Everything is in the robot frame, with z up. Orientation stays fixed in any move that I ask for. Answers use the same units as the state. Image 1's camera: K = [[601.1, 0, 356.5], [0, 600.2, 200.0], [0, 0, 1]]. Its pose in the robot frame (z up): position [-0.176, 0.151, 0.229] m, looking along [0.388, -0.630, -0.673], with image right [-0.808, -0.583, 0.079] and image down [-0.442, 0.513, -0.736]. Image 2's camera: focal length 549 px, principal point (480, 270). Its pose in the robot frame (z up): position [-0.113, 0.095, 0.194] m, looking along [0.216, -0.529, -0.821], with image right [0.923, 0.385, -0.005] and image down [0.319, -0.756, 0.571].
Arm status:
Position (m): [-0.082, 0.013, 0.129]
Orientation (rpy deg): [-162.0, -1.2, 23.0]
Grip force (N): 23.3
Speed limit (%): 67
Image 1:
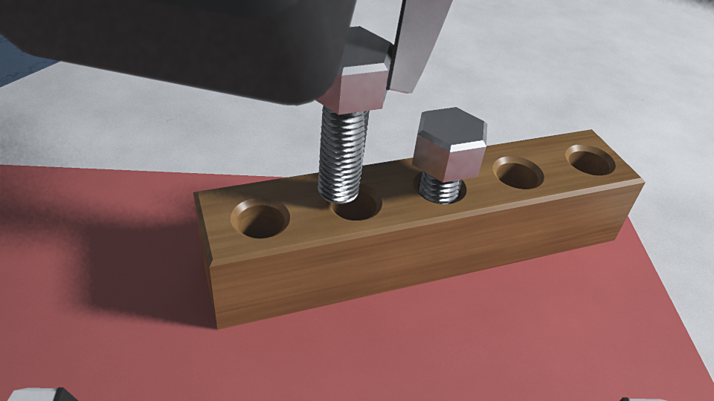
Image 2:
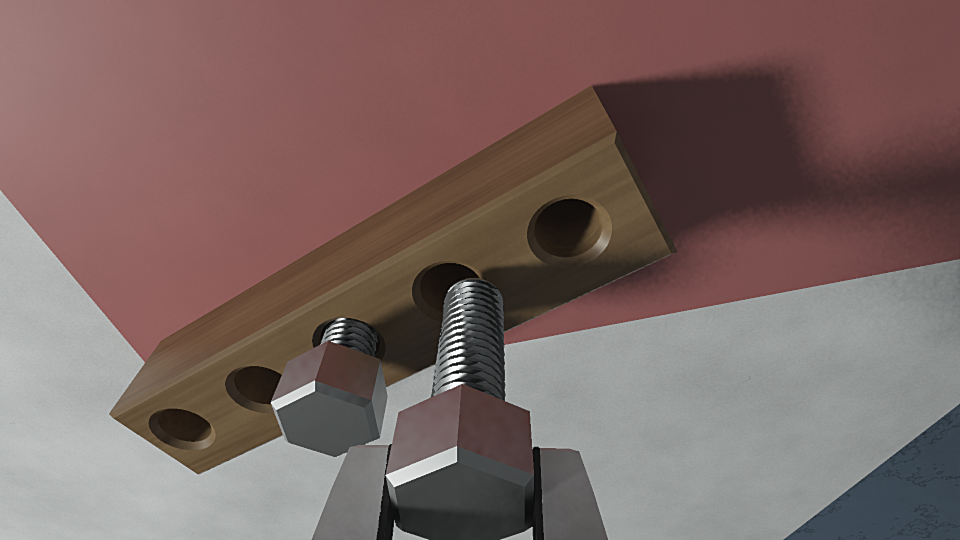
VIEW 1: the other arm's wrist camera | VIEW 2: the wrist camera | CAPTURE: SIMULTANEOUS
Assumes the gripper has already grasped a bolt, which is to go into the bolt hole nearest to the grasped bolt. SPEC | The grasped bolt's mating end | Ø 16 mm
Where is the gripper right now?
[-0.082, 0.013, 0.129]
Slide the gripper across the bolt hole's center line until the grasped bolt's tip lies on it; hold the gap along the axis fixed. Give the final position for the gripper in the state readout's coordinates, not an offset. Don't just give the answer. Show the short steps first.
Now at [-0.082, 0.013, 0.129]
Move by [-0.006, -0.003, 0.000]
x: -0.082 - 0.006 = -0.088
y: 0.013 - 0.003 = 0.010
z: 0.129 + 0.000 = 0.129
Answer: [-0.088, 0.010, 0.129]
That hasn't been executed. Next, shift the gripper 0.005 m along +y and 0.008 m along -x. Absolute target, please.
[-0.090, 0.018, 0.129]
